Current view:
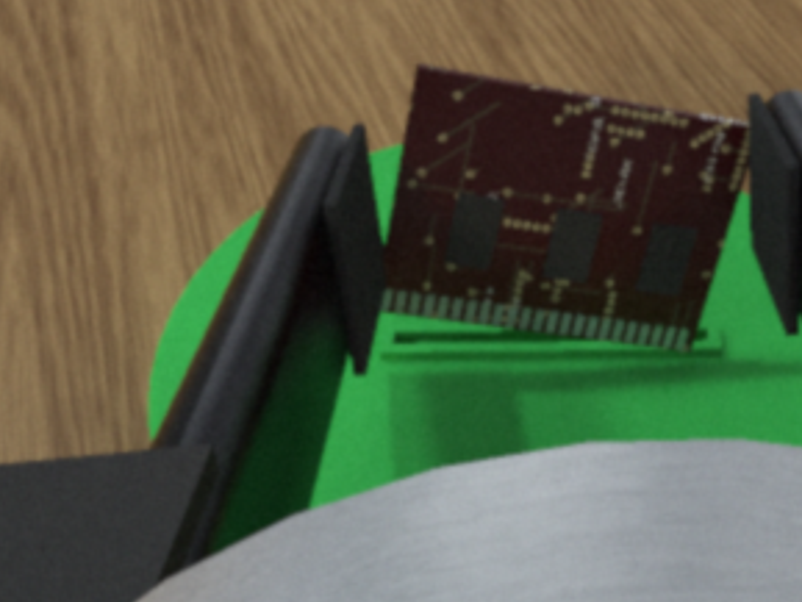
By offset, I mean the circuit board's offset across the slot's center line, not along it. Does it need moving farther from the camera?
Yes.
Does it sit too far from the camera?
No.
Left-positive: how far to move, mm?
-2.5 mm
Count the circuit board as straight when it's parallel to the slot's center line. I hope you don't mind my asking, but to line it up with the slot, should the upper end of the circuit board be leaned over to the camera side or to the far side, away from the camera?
Camera side
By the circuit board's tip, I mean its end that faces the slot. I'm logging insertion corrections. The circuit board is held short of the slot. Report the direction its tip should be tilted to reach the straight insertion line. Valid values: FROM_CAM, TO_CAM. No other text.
FROM_CAM
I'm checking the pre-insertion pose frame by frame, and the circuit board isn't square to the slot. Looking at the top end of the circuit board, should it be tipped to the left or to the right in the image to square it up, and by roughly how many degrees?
To the left, about 11°
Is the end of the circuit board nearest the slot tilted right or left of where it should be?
left
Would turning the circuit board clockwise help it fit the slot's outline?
Yes.
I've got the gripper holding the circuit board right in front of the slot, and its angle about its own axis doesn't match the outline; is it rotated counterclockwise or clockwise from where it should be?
It's rotated 2° counterclockwise from where it should be.
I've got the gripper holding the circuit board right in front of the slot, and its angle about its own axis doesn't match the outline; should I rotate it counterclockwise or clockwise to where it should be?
Rotate it 2° clockwise.
